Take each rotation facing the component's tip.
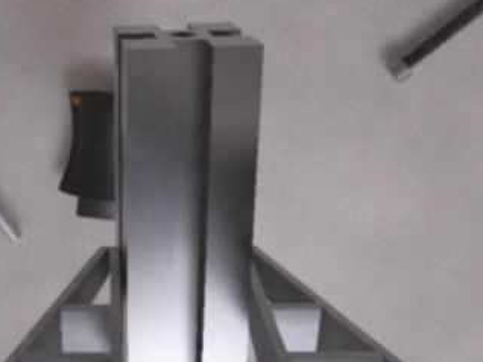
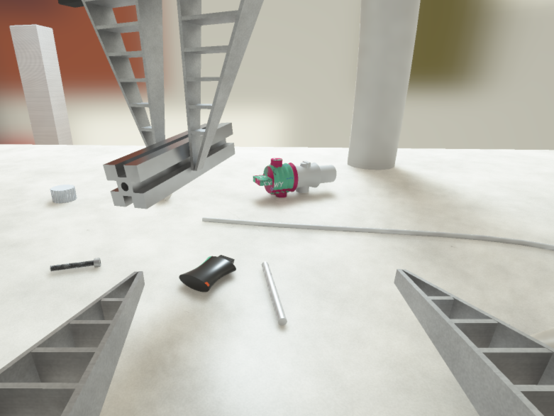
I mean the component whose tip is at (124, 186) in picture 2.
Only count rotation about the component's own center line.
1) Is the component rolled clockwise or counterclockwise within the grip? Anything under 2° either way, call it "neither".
counterclockwise
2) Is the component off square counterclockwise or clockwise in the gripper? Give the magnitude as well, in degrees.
counterclockwise, 4.8°
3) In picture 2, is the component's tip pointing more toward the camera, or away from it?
toward
